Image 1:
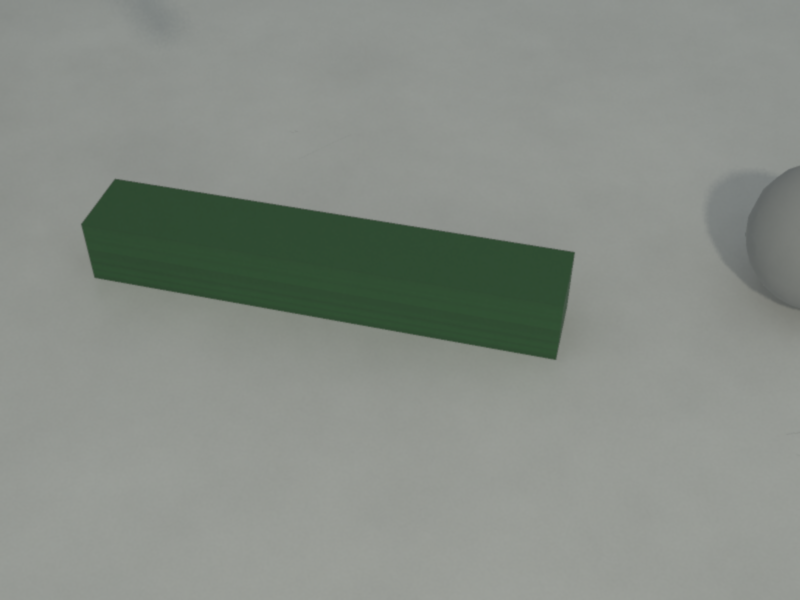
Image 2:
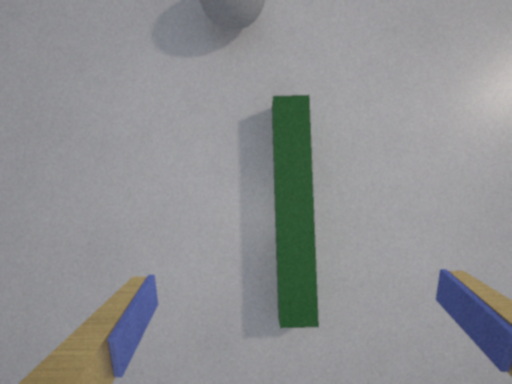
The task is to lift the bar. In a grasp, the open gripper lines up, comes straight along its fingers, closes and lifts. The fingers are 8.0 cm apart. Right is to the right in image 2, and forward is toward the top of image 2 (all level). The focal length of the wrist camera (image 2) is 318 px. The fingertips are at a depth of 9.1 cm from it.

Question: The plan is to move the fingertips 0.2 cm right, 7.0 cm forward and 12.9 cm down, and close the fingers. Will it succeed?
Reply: Yes

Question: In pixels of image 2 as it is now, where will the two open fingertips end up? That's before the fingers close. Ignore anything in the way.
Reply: (220, 147) and (333, 144)
